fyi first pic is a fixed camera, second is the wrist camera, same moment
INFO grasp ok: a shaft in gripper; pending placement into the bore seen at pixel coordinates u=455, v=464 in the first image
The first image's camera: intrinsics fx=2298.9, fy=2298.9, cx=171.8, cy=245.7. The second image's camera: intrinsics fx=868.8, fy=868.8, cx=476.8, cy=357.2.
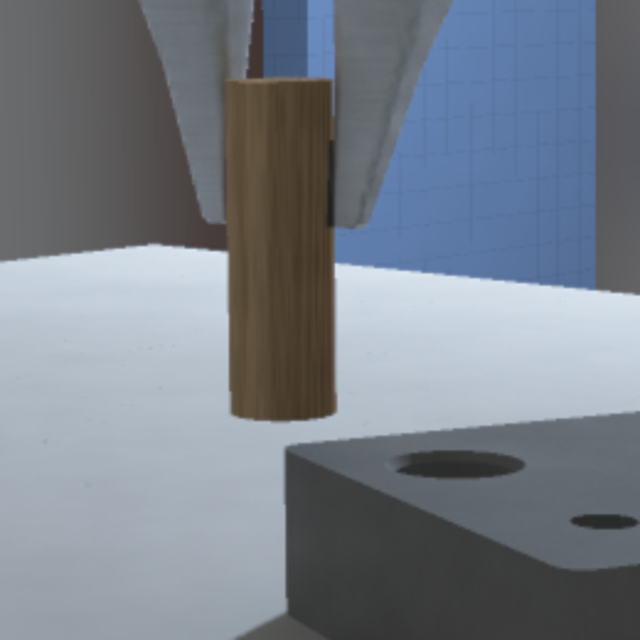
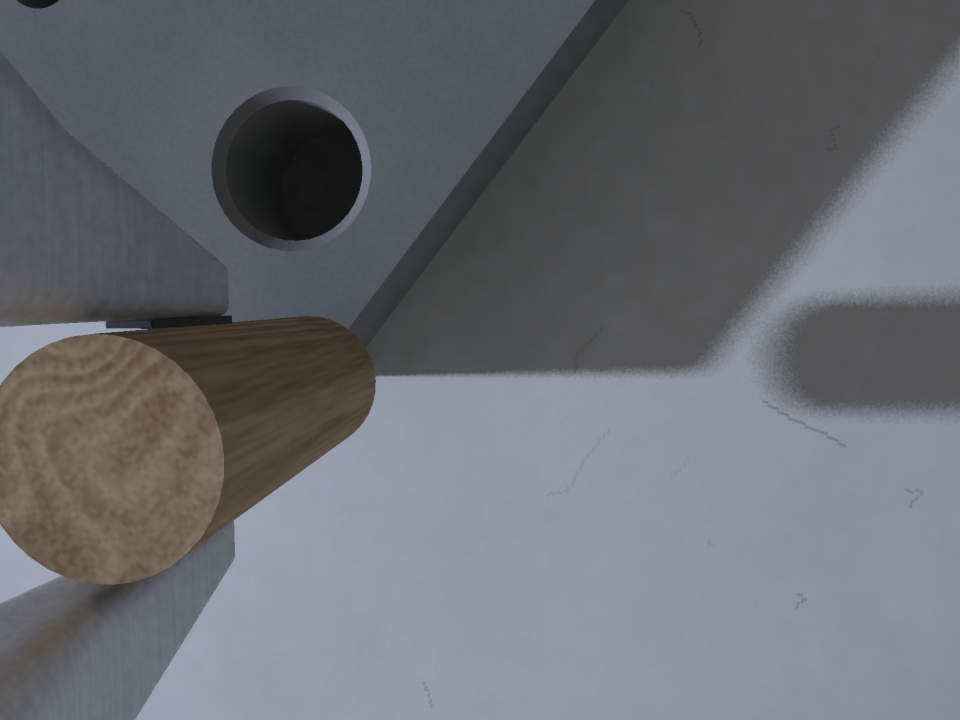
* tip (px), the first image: (283, 411)
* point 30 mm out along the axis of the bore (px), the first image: (454, 324)
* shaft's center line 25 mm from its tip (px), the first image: (281, 298)
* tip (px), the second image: (309, 382)
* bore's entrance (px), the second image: (290, 169)
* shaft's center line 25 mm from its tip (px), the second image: (264, 399)
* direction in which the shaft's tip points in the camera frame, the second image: [0.07, -0.07, 0.99]
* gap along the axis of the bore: 9 mm
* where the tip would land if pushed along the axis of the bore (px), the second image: (323, 377)
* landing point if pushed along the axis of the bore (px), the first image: (283, 453)
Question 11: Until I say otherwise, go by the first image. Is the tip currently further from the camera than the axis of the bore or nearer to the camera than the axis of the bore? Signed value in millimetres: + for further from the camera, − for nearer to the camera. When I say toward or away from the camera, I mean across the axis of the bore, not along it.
+12
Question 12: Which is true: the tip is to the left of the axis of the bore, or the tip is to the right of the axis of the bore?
left
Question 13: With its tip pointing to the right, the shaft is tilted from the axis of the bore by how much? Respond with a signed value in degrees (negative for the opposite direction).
0
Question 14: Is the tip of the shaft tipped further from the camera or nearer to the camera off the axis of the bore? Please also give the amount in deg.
0°
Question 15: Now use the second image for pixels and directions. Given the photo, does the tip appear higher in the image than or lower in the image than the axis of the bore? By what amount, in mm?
38 mm lower
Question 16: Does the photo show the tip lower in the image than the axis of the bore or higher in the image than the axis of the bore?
lower
